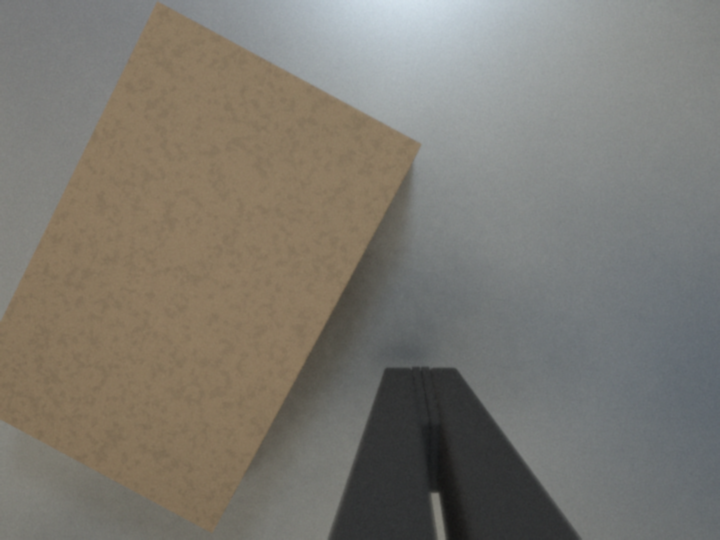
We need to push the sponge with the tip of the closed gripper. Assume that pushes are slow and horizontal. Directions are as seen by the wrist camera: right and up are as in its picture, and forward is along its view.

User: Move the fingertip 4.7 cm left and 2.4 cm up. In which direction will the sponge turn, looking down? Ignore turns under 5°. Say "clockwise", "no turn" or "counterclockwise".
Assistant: no turn

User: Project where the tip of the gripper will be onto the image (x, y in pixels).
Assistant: (229, 298)
